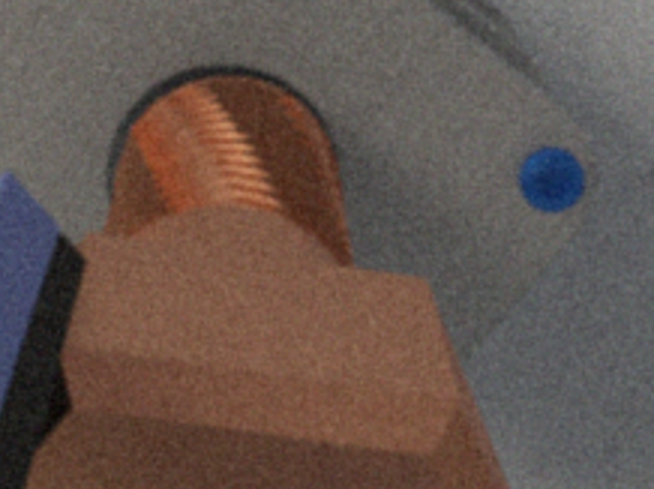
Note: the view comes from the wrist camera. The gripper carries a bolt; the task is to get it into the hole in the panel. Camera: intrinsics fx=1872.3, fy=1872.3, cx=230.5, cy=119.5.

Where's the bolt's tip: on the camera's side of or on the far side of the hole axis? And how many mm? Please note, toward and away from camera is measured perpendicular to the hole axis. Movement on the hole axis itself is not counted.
0.1 mm to the camera's side
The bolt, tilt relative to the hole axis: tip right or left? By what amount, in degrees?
0 degrees
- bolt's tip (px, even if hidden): (229, 178)
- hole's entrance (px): (223, 178)
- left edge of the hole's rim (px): (106, 175)
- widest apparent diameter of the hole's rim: 234 px
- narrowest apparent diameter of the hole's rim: 224 px
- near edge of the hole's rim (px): (226, 64)
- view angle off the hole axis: 16 degrees
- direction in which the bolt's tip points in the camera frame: [0.01, -0.25, 0.97]
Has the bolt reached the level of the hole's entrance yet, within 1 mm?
yes
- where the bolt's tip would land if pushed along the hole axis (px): (229, 177)
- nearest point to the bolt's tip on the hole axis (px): (223, 179)
